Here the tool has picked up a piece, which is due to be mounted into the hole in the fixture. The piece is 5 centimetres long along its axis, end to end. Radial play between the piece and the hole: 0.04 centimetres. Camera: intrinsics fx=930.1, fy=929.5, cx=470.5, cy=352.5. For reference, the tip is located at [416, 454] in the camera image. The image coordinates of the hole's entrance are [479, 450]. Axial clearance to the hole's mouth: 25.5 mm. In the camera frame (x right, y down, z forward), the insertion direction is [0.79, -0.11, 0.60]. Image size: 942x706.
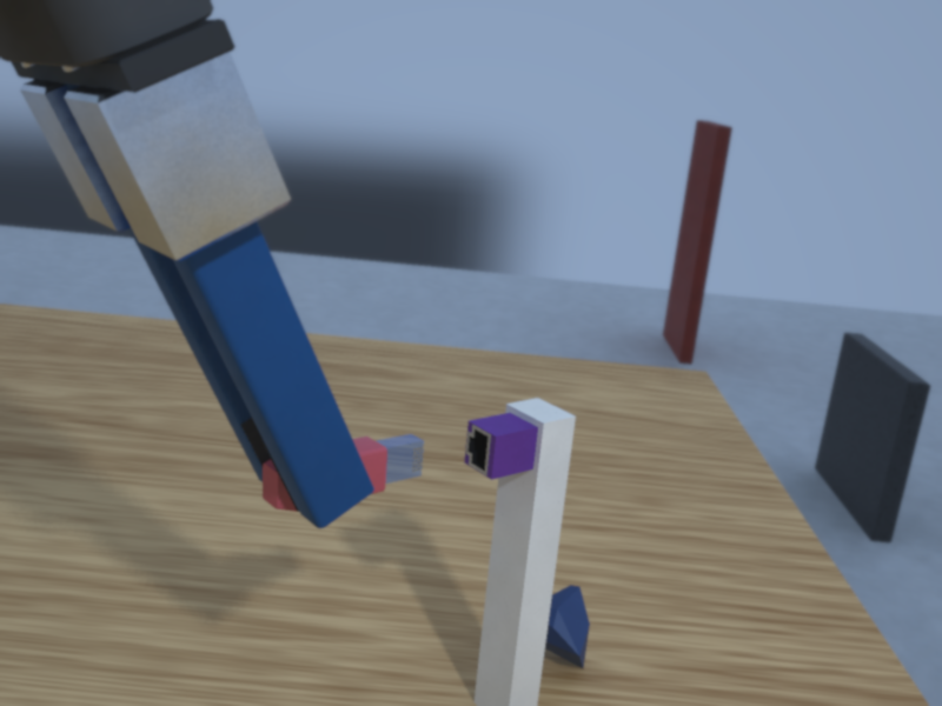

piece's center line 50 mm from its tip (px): [270, 486]
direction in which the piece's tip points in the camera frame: [0.77, -0.11, 0.62]
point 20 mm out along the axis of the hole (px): [430, 461]
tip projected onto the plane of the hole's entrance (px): [480, 440]
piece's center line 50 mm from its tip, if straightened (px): [268, 486]

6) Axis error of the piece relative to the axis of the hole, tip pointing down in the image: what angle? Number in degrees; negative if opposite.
0

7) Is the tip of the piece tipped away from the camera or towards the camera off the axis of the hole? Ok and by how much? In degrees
away, 1 degree

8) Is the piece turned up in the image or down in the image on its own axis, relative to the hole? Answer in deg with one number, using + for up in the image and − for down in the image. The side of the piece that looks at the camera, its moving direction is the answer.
2

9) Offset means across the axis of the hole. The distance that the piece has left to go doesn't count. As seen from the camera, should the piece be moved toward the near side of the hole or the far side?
far

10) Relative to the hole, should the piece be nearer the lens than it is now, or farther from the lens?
Farther
